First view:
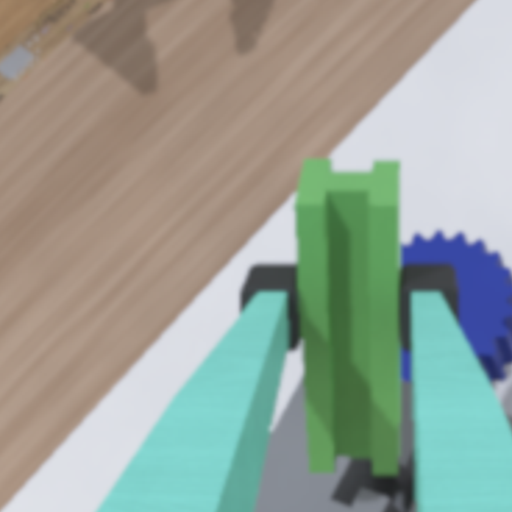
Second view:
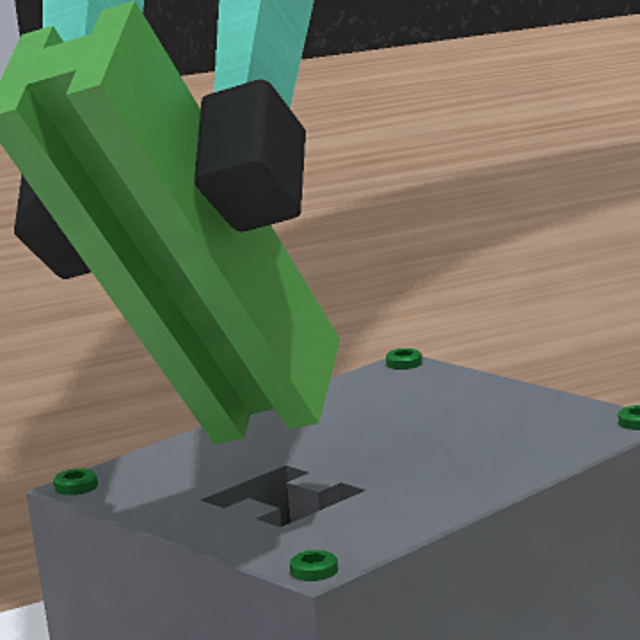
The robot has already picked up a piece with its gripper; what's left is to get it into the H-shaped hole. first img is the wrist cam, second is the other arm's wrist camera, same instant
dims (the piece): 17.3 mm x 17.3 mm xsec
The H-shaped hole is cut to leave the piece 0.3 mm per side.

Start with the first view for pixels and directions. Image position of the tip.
(356, 445)
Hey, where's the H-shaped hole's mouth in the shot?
(383, 476)
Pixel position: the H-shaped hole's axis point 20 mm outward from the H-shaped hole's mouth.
(355, 441)
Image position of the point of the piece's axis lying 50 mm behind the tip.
(350, 229)
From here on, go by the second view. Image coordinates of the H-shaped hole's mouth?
(283, 495)
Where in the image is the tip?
(277, 391)
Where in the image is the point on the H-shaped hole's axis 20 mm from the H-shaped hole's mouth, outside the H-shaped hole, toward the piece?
(271, 368)
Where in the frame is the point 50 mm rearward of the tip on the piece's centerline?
(99, 121)
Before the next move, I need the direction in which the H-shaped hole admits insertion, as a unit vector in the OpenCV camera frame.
[0.03, 0.89, 0.46]
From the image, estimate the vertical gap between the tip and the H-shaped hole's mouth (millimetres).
16.7 mm
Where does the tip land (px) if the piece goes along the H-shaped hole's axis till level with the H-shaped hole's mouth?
(287, 497)
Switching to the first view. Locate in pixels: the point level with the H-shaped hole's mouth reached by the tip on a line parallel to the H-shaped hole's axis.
(379, 474)
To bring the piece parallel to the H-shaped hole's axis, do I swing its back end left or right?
left
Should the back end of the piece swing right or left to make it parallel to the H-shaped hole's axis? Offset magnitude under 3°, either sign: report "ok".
left
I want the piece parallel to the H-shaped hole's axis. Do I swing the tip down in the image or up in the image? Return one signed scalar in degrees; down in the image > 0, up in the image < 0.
-26
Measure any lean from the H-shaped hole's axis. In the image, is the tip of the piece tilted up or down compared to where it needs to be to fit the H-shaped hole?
down
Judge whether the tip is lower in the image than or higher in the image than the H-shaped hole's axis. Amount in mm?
higher, 0.6 mm
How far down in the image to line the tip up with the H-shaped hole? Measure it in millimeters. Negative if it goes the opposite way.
0.6
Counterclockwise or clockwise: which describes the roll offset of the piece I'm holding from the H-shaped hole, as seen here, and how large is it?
Counterclockwise, 28°.
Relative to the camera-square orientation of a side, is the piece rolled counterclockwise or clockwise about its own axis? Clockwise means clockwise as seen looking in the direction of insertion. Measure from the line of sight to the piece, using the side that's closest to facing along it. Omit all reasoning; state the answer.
clockwise
